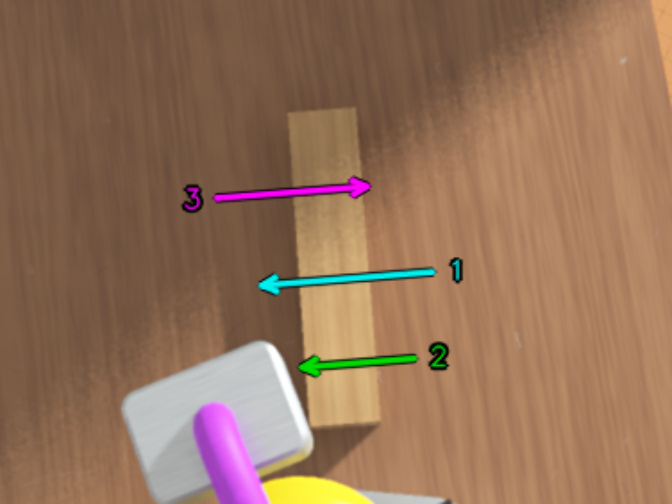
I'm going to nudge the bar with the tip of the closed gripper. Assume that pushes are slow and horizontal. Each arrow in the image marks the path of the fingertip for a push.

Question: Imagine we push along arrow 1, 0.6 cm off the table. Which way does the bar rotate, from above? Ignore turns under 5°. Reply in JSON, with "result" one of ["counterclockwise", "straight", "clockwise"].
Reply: {"result": "clockwise"}
